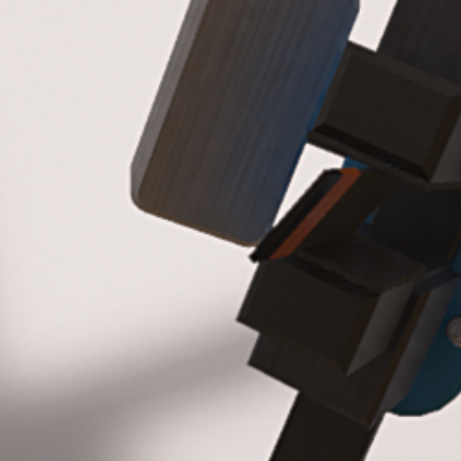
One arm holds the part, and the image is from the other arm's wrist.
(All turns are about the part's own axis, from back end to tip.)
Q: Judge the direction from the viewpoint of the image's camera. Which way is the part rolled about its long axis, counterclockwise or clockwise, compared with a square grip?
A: clockwise

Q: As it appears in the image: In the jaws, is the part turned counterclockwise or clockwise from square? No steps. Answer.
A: clockwise
